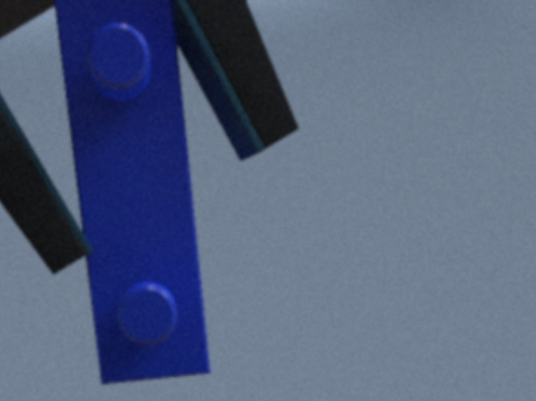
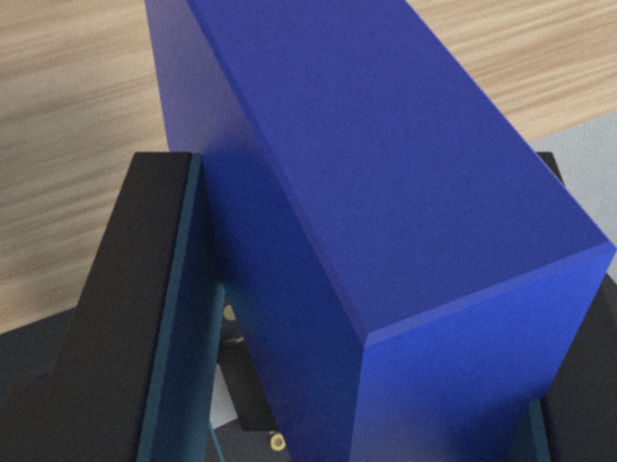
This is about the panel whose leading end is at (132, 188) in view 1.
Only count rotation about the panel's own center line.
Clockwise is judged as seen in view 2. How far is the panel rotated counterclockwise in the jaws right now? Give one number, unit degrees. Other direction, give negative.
+24
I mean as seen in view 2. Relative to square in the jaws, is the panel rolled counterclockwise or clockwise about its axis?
Counterclockwise
